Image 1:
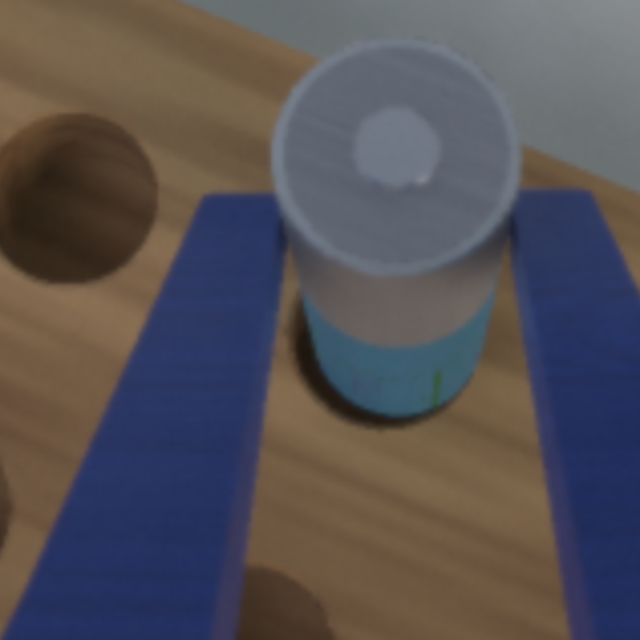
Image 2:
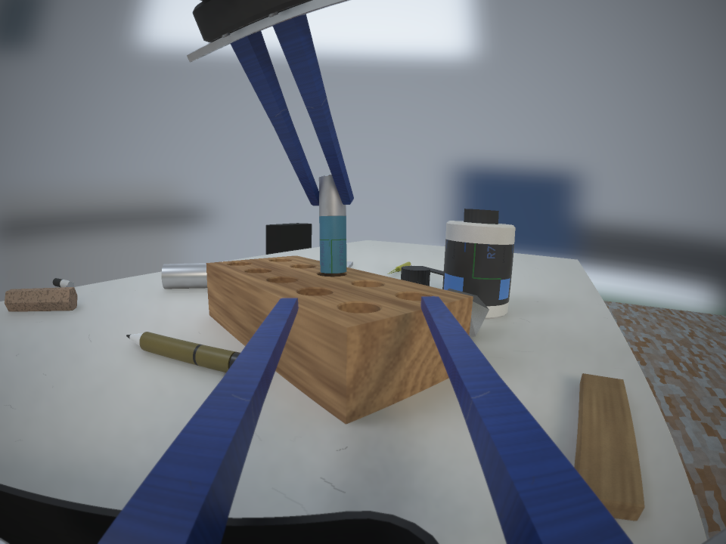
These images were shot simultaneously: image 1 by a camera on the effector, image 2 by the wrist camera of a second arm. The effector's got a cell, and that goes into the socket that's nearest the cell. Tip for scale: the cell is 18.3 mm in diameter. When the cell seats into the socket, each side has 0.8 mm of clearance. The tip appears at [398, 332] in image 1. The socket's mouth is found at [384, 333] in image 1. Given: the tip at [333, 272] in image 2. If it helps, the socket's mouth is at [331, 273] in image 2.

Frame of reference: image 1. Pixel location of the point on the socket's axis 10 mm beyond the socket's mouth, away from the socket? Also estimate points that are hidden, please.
[387, 316]
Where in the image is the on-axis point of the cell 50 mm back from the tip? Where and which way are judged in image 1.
[397, 207]
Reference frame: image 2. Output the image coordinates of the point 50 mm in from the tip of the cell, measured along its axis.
[332, 198]
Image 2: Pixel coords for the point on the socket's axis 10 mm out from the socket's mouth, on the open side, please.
[331, 259]
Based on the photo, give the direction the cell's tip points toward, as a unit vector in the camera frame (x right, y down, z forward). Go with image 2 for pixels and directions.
[0.01, 0.99, 0.14]
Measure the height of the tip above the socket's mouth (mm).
1.4 mm
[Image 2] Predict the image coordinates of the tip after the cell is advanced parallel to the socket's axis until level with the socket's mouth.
[333, 274]
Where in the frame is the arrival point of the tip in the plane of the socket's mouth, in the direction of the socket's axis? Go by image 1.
[397, 334]
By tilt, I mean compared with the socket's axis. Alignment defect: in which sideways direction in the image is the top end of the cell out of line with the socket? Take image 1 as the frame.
Left
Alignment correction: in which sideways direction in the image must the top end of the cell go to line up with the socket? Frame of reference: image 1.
Right
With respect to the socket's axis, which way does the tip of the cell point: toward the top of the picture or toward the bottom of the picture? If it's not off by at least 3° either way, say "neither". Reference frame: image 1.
neither
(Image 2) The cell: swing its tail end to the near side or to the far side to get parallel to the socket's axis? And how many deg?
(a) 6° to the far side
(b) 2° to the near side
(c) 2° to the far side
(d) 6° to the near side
b
